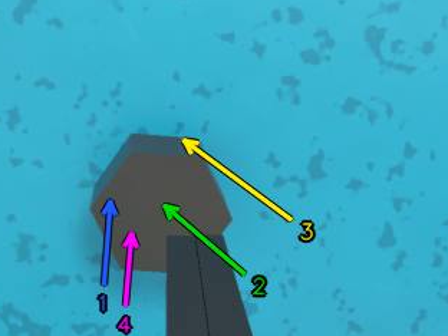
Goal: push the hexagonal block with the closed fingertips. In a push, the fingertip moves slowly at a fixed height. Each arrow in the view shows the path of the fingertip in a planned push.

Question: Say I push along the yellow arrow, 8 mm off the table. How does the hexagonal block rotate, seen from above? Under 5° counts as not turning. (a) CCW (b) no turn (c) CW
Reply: a
